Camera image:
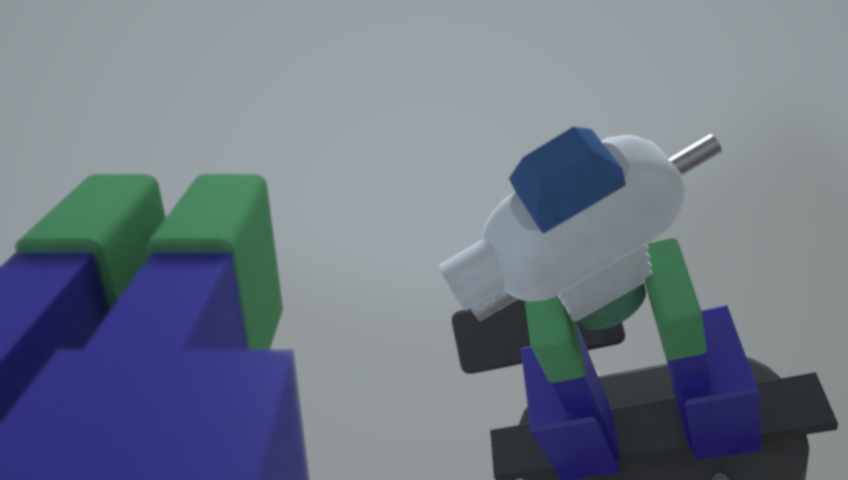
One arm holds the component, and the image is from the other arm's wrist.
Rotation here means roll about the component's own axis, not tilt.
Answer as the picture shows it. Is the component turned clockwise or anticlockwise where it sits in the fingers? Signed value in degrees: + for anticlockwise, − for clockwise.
19
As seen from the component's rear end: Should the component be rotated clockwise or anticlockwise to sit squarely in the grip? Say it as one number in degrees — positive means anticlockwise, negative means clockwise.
19
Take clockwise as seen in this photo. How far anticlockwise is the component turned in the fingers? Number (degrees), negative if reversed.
19
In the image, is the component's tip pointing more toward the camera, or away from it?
Toward
